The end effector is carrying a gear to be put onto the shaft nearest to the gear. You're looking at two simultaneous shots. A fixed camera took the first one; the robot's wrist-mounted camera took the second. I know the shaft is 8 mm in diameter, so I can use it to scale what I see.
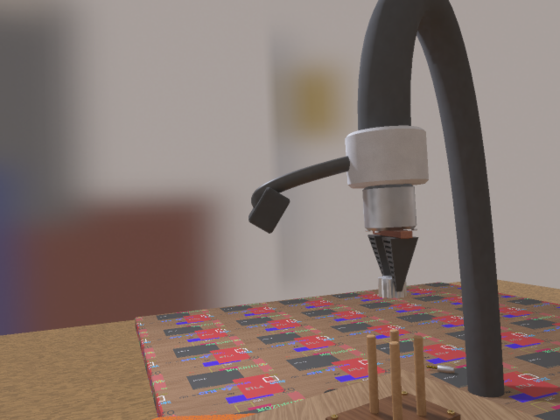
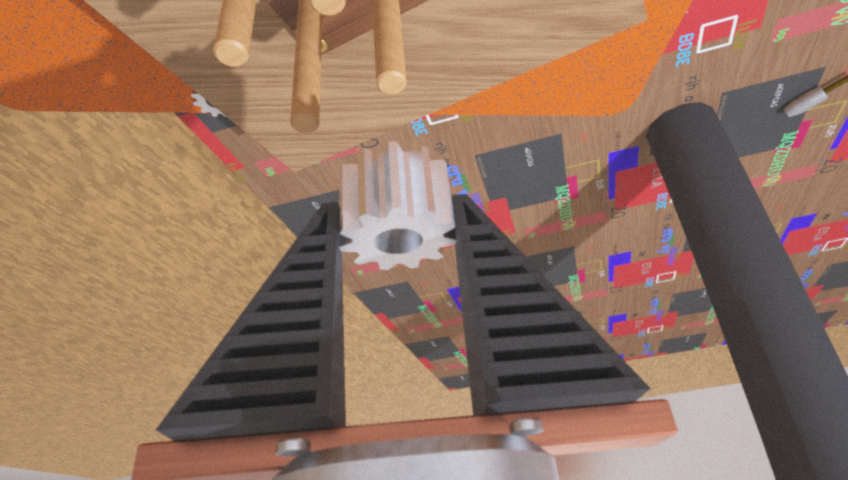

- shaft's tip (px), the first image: (394, 330)
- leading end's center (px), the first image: (392, 295)
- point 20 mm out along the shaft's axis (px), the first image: (393, 308)
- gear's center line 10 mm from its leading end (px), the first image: (392, 284)
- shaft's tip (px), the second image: (391, 84)
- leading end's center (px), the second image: (394, 178)
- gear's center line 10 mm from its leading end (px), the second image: (396, 214)
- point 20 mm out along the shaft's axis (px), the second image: (395, 142)
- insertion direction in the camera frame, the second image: [-0.08, -0.84, 0.54]
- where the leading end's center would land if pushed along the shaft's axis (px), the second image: (387, 84)
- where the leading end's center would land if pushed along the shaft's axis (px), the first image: (394, 330)
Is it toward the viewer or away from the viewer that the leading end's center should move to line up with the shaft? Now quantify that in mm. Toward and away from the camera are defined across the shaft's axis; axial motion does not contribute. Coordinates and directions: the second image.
0 mm
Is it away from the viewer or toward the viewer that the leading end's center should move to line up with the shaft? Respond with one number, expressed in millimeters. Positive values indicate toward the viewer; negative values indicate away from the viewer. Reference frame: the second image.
0
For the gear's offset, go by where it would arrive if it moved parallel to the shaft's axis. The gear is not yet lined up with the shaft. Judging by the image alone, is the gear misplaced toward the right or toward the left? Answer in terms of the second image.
Toward the left
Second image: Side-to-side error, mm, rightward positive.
-1 mm
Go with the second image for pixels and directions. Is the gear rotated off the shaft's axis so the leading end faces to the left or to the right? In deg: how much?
0°
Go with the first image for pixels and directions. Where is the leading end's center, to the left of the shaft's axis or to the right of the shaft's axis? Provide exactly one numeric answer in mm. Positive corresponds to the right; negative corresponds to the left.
0
